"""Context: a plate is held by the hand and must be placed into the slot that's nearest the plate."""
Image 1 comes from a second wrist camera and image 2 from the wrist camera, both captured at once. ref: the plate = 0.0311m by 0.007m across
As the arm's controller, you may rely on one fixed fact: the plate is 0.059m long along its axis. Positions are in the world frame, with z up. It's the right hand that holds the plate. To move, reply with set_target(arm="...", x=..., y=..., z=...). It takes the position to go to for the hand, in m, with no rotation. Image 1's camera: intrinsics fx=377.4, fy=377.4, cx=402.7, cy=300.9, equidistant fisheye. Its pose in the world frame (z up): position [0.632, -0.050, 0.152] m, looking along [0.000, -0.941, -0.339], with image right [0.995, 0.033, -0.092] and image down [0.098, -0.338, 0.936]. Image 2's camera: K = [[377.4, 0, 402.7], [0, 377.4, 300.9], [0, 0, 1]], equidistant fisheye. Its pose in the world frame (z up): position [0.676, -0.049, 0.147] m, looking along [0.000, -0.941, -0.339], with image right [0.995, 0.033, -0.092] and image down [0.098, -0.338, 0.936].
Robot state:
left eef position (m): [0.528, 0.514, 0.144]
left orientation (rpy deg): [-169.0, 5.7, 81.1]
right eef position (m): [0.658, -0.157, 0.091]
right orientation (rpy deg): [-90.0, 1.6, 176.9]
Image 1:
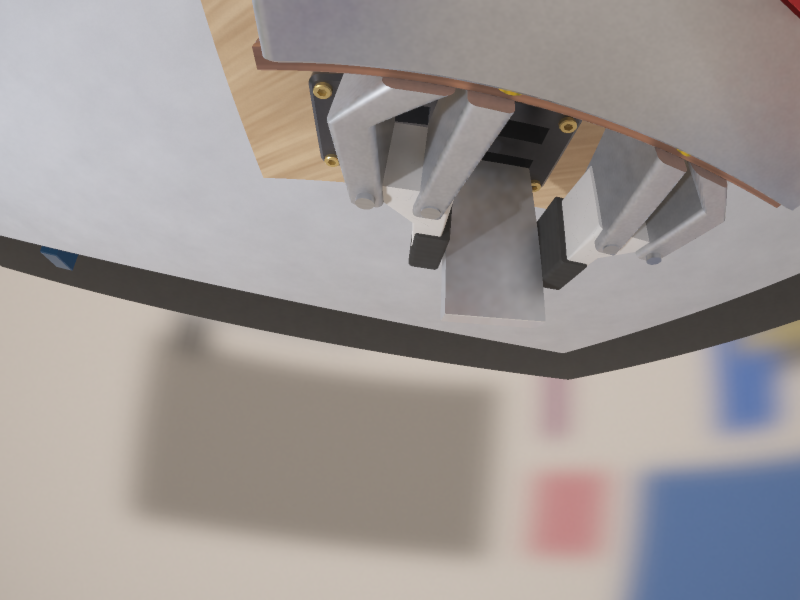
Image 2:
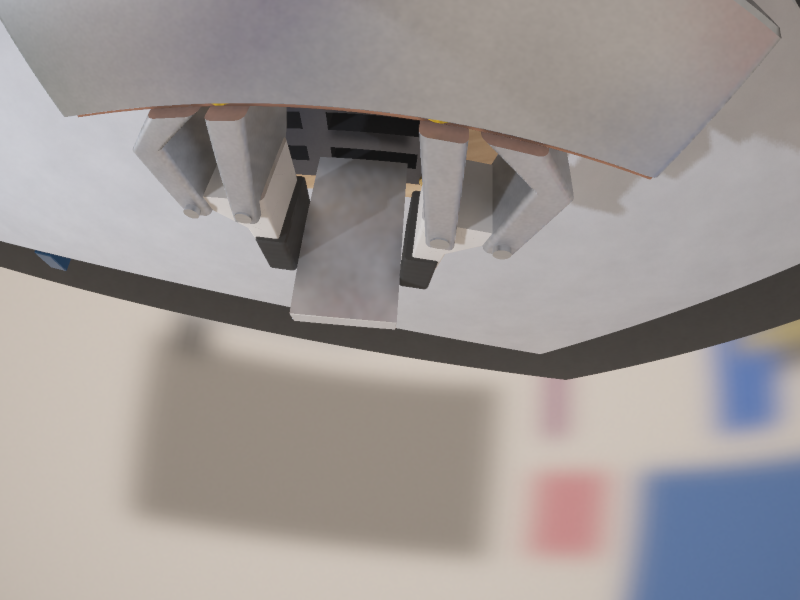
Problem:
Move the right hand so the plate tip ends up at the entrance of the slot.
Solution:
set_target(arm="right", x=0.661, y=-0.161, z=0.084)
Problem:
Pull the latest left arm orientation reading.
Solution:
[-169.0, 5.7, 81.1]
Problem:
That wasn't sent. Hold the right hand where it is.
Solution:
set_target(arm="right", x=0.658, y=-0.157, z=0.091)
